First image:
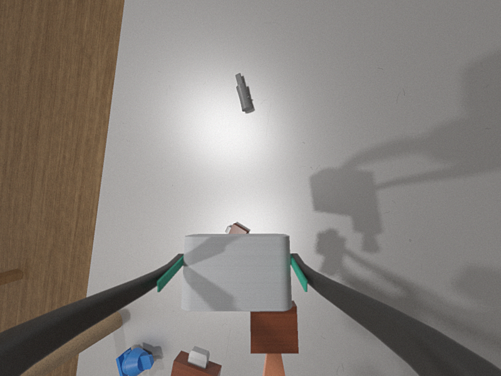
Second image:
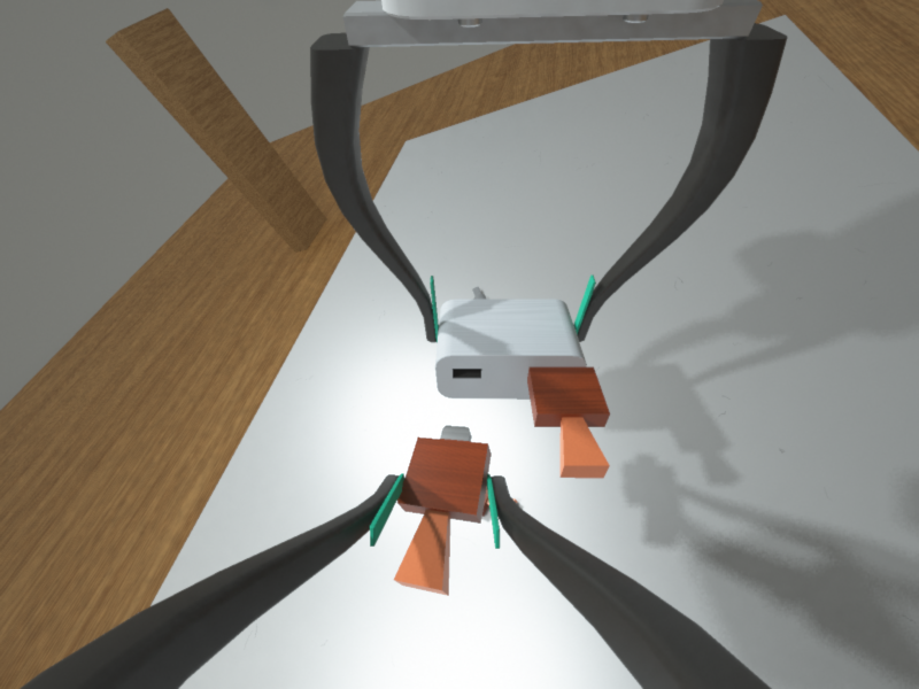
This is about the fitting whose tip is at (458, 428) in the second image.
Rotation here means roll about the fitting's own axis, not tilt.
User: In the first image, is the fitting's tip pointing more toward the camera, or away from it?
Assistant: toward
